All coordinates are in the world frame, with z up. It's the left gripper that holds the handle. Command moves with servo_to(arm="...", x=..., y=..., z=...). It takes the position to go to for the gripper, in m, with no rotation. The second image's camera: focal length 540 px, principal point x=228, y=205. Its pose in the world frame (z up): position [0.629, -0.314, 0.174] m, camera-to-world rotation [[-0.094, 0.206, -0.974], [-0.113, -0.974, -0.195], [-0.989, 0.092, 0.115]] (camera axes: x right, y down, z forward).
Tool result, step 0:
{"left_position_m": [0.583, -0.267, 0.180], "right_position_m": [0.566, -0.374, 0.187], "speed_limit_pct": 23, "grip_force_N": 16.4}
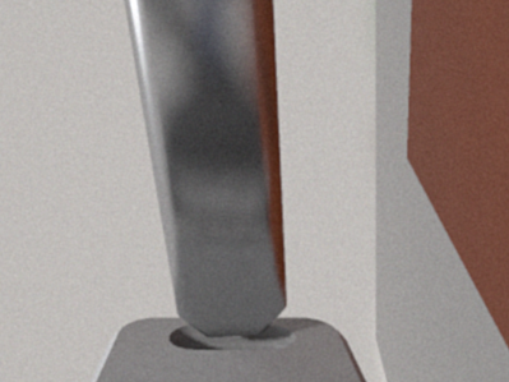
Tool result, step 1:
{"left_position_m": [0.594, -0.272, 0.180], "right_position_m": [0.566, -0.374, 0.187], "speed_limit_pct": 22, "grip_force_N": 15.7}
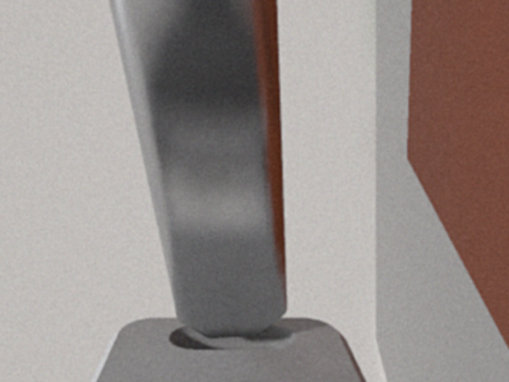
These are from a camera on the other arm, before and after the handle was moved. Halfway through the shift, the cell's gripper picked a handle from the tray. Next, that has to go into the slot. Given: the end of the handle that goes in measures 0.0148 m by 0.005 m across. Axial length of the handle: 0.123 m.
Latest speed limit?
22%
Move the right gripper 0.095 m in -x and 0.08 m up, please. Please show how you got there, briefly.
Now at [0.566, -0.374, 0.187]
Move by [-0.095, 0.000, 0.080]
x: 0.566 - 0.095 = 0.471
y: -0.374 + 0.000 = -0.374
z: 0.187 + 0.080 = 0.267
=> servo_to(arm="right", x=0.471, y=-0.374, z=0.267)
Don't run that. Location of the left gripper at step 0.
[0.583, -0.267, 0.180]
